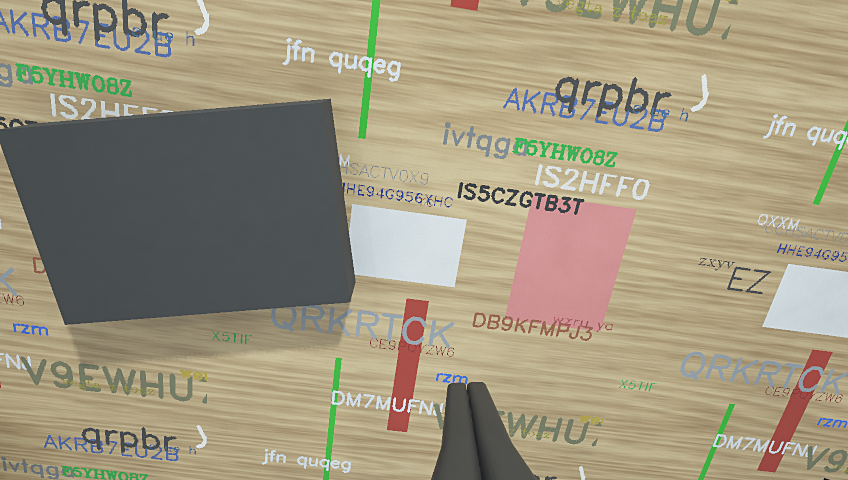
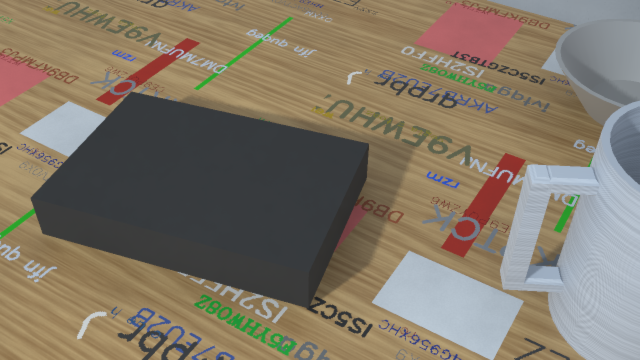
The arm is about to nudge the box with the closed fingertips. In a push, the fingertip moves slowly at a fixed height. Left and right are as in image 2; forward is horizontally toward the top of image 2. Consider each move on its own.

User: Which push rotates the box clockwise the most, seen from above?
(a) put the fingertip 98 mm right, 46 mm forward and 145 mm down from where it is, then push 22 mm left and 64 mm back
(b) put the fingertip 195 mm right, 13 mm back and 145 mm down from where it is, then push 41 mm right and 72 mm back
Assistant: (b)

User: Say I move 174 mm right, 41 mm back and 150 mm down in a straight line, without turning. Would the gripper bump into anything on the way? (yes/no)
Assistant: yes

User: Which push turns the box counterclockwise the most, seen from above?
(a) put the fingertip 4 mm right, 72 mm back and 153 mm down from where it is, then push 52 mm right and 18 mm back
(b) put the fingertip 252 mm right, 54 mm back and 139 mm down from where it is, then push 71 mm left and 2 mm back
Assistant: (a)

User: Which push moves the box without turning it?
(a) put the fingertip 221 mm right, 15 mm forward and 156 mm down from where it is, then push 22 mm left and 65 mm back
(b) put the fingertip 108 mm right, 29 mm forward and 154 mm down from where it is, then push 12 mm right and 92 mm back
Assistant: (b)

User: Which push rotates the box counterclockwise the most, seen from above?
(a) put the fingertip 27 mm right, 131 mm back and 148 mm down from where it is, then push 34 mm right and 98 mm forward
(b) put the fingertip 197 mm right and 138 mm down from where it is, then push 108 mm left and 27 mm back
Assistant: (b)

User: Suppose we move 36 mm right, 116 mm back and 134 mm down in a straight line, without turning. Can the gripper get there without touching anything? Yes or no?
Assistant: Yes

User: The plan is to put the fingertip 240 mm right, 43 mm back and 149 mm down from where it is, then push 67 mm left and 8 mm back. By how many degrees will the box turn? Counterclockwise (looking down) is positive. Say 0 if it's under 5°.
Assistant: 0

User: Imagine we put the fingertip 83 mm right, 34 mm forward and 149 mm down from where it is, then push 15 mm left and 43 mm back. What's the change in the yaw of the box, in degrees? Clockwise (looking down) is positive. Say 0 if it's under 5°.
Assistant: -13

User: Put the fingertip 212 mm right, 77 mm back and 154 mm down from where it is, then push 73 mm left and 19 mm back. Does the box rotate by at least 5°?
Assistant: Yes.

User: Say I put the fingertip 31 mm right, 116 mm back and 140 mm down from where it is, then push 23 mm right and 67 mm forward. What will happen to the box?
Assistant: It slides, and turns clockwise by about 20° (seen from above).

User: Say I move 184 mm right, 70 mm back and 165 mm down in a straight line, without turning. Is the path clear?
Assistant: No.
